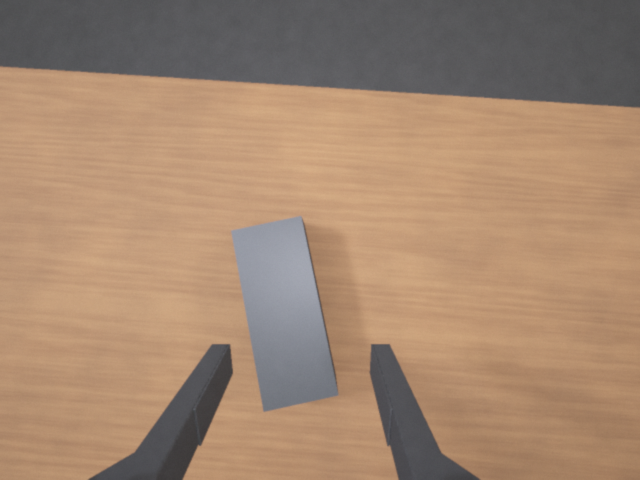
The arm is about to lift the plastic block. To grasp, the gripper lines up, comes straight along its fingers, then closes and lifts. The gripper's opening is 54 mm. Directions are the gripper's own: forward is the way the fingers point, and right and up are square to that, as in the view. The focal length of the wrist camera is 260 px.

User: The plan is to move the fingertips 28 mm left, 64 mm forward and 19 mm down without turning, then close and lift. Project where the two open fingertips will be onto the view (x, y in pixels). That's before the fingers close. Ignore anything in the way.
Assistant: [223, 315] and [307, 315]

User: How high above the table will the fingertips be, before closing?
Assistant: 10 mm

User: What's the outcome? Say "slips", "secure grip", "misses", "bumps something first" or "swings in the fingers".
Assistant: bumps something first
